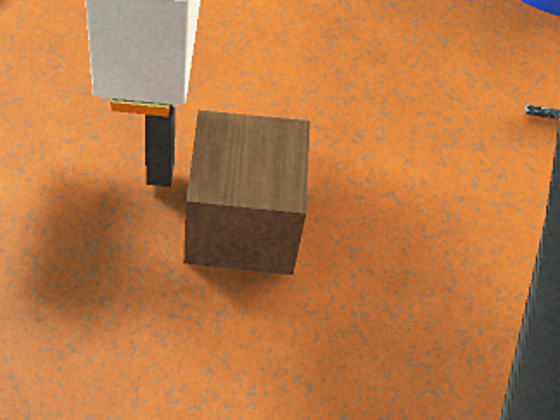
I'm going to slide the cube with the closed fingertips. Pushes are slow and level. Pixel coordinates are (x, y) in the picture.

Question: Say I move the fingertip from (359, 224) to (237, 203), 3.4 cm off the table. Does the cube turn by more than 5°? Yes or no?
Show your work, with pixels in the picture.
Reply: In the picture, it goes mostly left.
The center of mass is at (245, 193). Projected to the push's height, it's at (247, 183).
The push's line passes below the center of mass.
Pushing left, below the center of mass, turns it clockwise.
Answer: Yes
